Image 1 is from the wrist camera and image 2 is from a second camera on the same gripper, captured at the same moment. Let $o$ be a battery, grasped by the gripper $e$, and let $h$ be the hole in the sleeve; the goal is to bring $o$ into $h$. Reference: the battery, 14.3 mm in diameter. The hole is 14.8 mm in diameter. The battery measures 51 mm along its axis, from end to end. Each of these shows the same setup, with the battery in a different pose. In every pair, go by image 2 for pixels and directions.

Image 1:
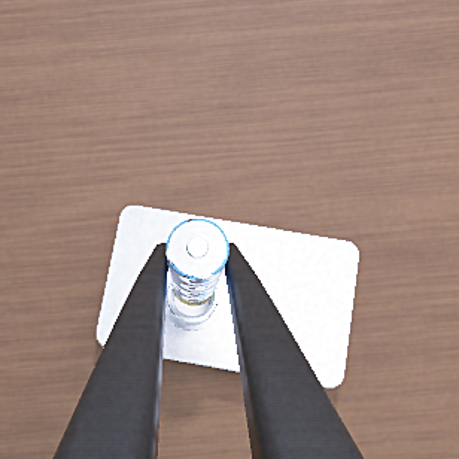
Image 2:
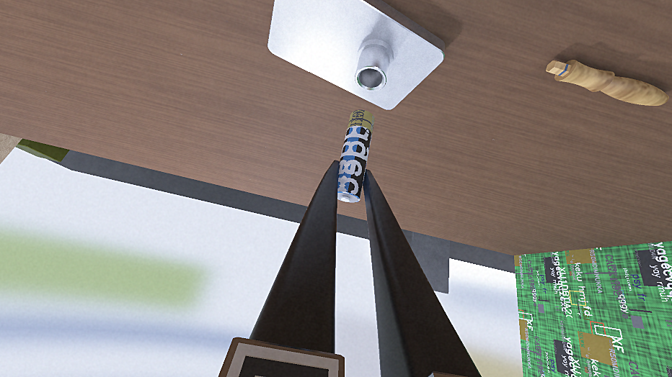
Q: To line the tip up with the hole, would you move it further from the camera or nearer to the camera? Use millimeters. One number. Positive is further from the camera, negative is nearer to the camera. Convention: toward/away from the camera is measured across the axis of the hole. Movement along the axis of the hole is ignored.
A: 0.0
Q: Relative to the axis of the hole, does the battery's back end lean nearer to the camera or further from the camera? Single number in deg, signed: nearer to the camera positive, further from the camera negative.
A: 0
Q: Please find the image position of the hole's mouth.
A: [370, 79]
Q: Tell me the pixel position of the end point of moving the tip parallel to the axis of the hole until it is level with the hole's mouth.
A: [370, 79]

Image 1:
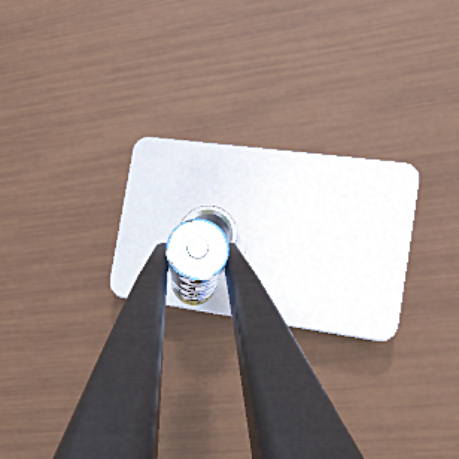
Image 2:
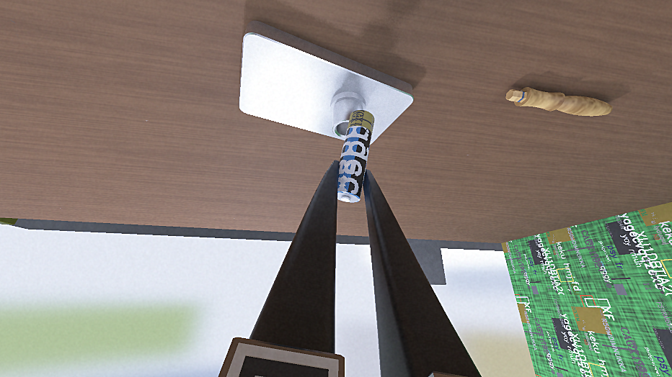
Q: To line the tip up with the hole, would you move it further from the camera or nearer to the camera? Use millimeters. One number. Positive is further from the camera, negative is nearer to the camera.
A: 14.3
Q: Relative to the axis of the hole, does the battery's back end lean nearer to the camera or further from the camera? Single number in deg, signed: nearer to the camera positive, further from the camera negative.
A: -1
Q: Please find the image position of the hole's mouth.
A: [347, 130]
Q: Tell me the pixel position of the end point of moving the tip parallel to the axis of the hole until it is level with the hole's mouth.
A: [362, 115]

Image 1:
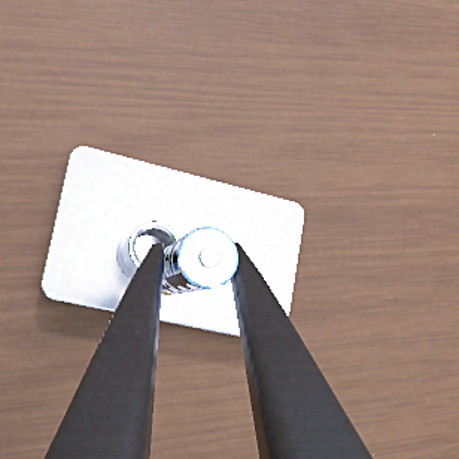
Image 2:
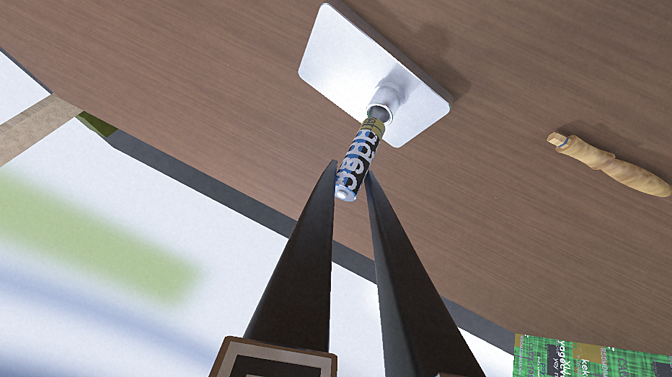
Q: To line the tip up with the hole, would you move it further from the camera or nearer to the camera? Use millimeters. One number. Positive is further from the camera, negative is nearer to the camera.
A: 11.8
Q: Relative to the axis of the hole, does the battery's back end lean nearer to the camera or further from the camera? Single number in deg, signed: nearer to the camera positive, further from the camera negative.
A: 2
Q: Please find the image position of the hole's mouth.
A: [378, 115]
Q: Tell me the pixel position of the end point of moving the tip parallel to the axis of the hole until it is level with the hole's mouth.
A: [385, 103]

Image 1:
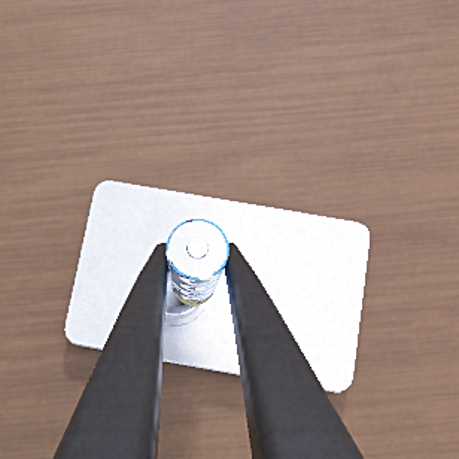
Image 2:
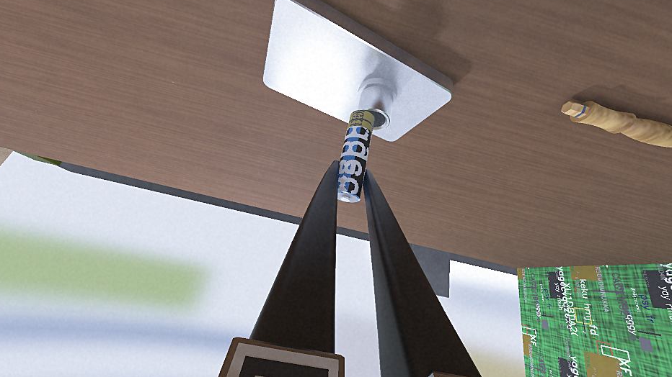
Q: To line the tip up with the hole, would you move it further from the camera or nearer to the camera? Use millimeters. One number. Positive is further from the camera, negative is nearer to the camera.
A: 1.2
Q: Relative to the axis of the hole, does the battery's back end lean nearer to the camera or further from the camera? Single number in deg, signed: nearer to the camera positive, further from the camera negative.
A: 0
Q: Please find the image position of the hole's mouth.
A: [372, 120]
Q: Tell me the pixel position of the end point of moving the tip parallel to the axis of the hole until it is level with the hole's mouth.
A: [362, 117]
